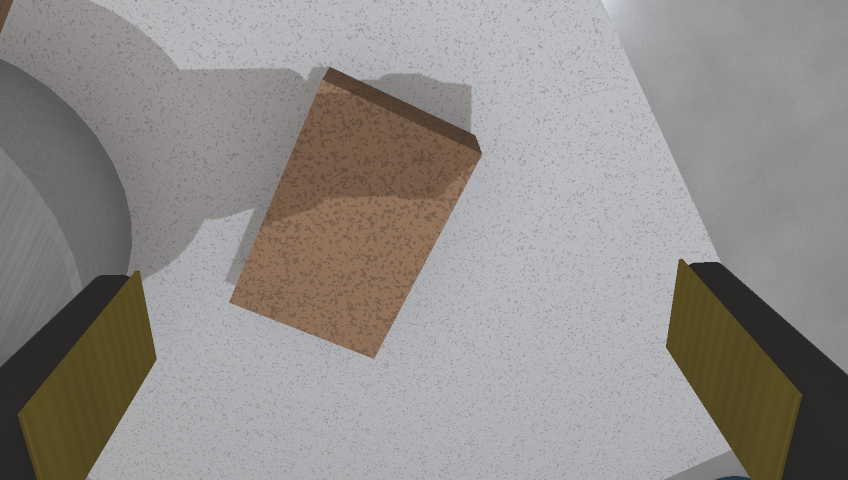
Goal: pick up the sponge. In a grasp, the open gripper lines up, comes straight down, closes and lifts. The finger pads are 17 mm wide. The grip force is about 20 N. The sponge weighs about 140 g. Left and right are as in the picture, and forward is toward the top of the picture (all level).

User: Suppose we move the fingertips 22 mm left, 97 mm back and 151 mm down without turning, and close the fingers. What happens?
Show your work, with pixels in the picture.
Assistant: Open fingertips: (254, 339) and (462, 334)
Their height above the table: 19 mm
Way in: clear.
The fingers overlap it by 8 mm from their tips.
They meet a corner or a slope.
That's too steep for friction to hold.
Answer: It slips out as the fingers close.

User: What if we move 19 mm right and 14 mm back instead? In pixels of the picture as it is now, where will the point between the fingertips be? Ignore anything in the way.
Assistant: (521, 379)

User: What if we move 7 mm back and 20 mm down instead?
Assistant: (411, 293)
